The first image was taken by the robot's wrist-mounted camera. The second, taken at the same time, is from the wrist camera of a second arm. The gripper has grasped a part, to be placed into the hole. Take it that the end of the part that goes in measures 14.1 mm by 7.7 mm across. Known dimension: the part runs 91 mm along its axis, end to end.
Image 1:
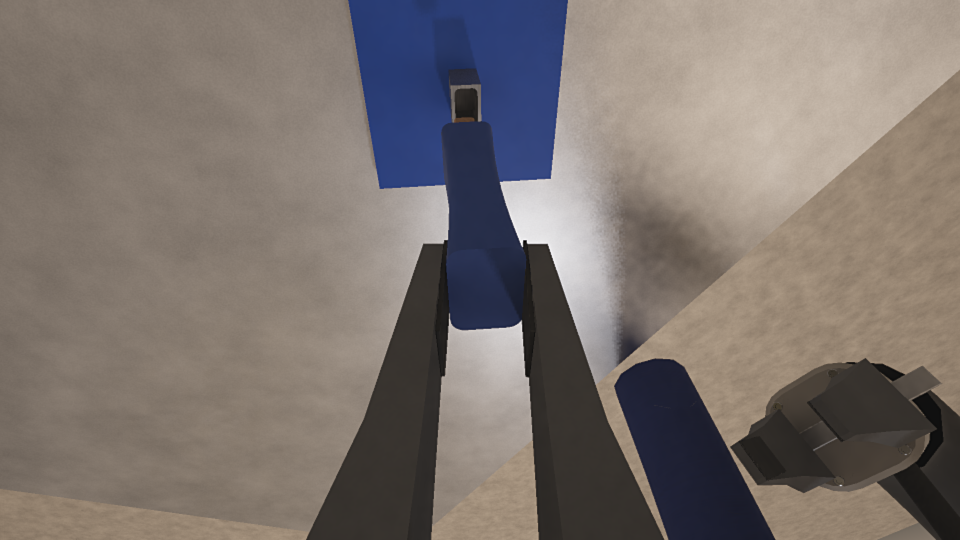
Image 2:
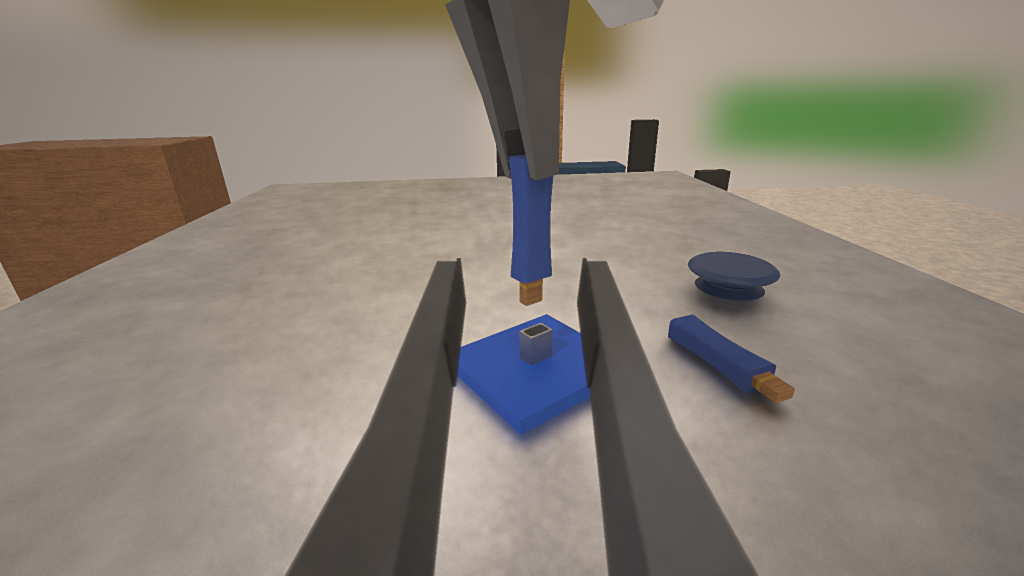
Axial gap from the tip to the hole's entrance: 21.1 mm
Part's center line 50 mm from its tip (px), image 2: (531, 226)
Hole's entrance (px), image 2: (536, 330)
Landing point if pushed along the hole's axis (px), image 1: (461, 114)
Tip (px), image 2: (531, 301)
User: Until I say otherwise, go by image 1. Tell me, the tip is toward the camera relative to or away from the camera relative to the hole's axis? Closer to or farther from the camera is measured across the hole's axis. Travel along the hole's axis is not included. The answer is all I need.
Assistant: Away
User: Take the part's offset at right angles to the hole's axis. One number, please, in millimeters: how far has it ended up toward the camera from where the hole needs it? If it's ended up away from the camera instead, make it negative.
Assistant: -2.1 mm
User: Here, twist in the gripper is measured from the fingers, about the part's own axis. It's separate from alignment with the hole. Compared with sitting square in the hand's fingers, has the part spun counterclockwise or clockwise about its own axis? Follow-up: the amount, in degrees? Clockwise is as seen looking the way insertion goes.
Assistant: 0°
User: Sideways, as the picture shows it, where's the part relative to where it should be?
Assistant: Too far left
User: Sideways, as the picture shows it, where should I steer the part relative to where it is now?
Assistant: Further right
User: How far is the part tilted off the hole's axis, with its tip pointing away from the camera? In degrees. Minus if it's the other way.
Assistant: 2
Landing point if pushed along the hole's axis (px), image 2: (531, 330)
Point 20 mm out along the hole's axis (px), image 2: (536, 303)
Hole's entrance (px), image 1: (466, 108)
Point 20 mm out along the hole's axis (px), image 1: (470, 127)
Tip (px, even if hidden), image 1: (464, 135)
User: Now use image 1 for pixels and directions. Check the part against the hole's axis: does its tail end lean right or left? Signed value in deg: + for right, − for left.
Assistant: -1
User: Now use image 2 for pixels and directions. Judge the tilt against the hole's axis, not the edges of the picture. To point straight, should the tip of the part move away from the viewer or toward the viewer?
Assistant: away
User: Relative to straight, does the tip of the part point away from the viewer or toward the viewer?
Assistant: toward
